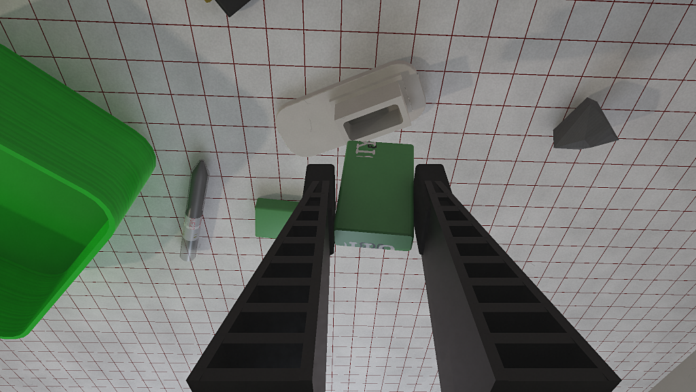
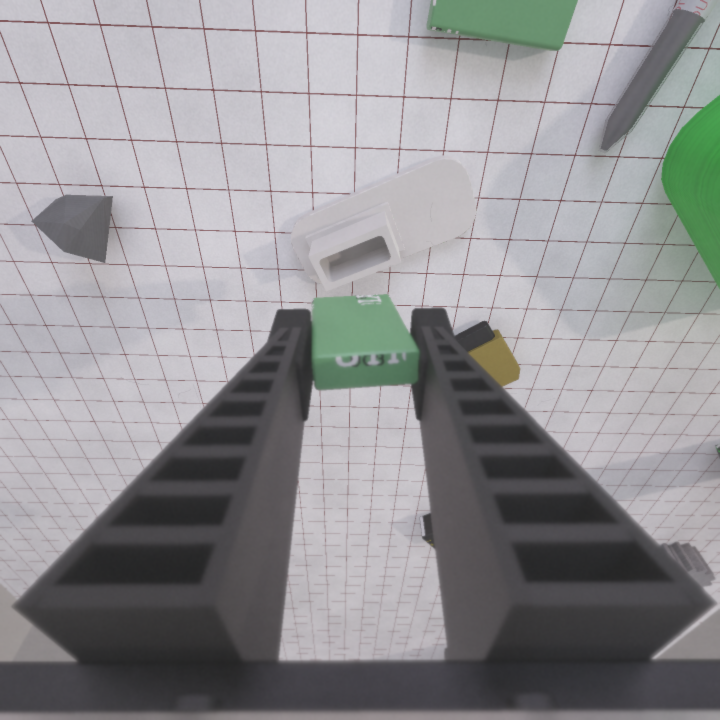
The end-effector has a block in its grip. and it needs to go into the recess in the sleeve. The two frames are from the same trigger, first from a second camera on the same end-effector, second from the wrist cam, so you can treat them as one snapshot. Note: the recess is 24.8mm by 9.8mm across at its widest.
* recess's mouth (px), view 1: (373, 122)
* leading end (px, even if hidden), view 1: (379, 150)
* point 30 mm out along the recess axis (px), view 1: (377, 163)
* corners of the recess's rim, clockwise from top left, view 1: (342, 123), (397, 103), (404, 122), (350, 141)
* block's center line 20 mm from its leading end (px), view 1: (376, 191)
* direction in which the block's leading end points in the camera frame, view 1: [0.11, -0.75, 0.65]
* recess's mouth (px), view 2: (354, 259)
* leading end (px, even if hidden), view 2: (351, 309)
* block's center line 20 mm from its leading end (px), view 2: (358, 335)
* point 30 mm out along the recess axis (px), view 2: (353, 300)
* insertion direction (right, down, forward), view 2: [0.00, -0.60, 0.80]
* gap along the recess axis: 28.1 mm
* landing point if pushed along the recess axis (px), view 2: (352, 270)
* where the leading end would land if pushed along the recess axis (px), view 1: (375, 114)
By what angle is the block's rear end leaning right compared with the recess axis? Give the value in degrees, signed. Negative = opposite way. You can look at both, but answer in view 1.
-7.6
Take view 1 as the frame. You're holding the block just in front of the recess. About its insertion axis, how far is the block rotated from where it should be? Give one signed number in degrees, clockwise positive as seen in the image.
+22.2°
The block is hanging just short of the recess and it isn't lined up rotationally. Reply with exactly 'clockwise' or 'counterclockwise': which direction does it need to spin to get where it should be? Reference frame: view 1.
counterclockwise
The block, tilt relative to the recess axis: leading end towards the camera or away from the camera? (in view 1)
towards
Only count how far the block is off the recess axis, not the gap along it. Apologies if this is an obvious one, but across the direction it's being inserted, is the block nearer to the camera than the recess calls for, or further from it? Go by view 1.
nearer
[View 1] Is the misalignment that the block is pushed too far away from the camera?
No
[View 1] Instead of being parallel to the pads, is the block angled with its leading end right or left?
right
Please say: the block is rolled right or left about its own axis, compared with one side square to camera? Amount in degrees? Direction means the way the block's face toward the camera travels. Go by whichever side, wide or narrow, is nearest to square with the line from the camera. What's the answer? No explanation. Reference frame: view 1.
0.5° left
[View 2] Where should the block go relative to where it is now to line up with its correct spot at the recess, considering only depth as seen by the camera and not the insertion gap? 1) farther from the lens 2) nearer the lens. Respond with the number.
2
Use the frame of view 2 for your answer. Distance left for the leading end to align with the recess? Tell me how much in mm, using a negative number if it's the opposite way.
-0.7
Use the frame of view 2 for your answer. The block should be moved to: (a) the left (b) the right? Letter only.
b
